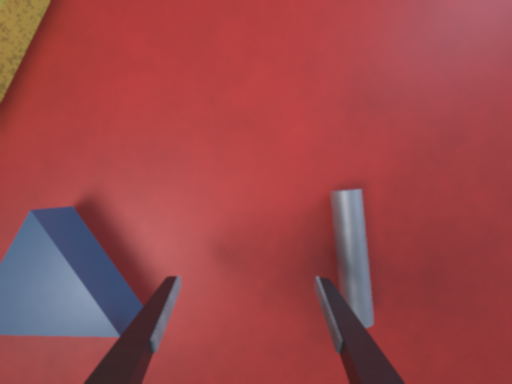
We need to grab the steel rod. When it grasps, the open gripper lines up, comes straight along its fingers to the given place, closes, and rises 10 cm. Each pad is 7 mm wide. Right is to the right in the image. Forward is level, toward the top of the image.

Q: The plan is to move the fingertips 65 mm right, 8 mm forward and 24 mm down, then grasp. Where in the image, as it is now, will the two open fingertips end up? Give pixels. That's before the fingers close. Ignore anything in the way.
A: (298, 252) and (408, 254)

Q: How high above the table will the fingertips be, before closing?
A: 10 mm

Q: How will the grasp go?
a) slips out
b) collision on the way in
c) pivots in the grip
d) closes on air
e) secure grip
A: e
